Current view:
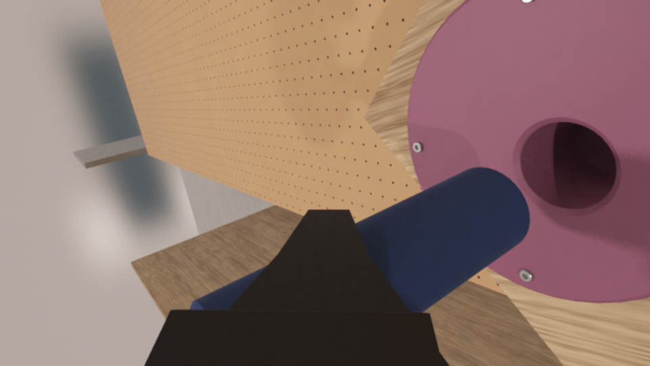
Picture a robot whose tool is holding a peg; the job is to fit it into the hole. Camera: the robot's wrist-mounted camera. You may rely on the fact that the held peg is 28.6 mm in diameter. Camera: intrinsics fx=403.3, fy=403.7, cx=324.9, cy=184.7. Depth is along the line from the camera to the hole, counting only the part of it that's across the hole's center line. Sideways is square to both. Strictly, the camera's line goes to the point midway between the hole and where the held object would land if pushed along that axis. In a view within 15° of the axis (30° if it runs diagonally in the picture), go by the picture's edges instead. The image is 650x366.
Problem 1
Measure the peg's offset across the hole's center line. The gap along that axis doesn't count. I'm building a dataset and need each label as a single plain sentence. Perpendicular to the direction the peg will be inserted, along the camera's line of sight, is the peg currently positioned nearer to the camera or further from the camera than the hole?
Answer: It is positioned further from the camera.
